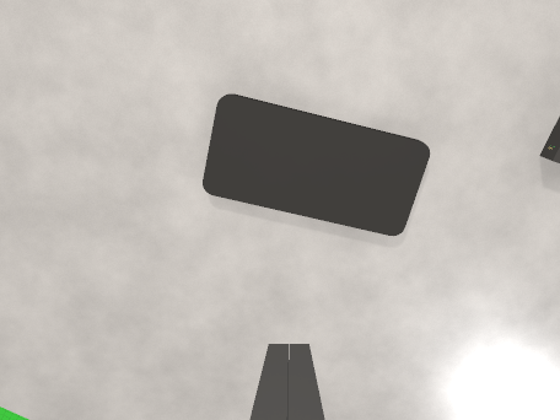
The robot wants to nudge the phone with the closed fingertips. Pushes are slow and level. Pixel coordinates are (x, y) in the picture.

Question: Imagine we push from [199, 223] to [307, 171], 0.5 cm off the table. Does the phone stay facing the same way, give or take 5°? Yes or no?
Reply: No
